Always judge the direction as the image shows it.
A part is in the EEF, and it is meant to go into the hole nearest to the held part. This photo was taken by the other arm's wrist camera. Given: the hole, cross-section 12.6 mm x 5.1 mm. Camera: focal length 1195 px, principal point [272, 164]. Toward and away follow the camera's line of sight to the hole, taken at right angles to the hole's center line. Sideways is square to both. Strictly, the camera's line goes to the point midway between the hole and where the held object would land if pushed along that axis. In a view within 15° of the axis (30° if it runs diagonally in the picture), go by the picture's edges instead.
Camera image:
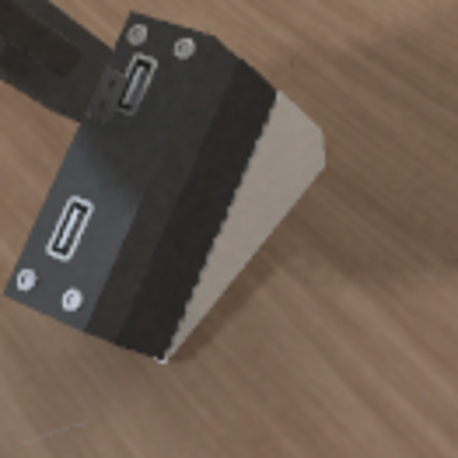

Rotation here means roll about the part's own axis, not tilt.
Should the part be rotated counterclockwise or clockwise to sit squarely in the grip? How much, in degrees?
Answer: clockwise, 9.6°
